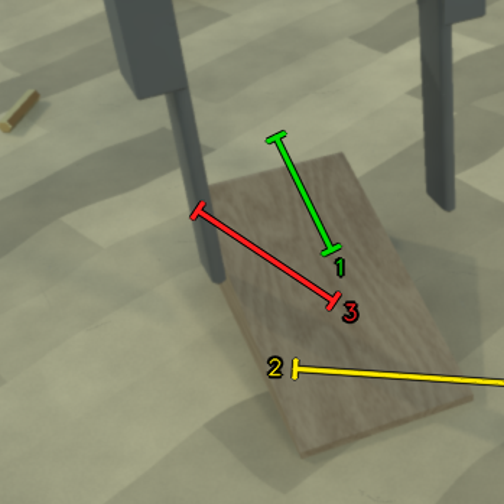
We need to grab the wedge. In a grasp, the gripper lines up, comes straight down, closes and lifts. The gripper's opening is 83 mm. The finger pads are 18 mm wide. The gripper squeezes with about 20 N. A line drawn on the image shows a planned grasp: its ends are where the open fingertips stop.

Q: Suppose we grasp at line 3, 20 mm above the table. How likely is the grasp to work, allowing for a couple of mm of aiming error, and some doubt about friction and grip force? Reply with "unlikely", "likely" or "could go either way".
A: unlikely
